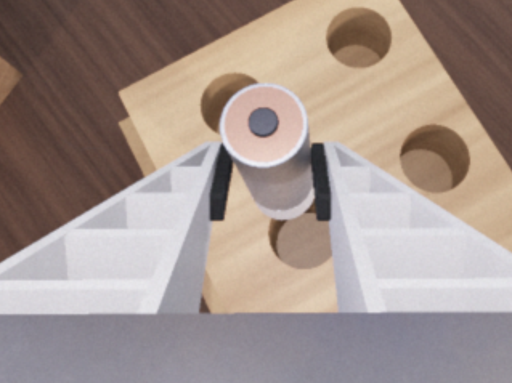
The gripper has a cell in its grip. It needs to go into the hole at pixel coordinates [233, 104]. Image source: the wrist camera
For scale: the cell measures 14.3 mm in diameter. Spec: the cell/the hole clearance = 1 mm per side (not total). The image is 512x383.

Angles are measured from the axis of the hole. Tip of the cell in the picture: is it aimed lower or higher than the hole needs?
lower
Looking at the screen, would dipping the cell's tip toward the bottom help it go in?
No
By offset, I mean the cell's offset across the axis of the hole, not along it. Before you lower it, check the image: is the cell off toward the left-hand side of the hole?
No
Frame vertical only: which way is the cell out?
Toward the bottom
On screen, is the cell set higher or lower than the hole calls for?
lower
